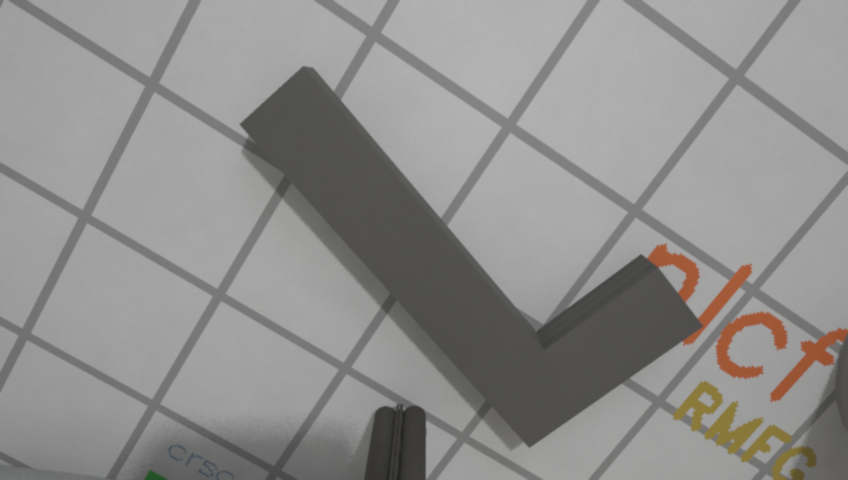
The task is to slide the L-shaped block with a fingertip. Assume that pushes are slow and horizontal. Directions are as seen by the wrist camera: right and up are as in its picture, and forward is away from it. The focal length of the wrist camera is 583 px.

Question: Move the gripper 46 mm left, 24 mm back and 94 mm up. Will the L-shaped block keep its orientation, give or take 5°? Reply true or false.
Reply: true

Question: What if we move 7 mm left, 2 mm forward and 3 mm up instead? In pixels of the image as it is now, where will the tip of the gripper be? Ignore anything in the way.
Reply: (376, 406)
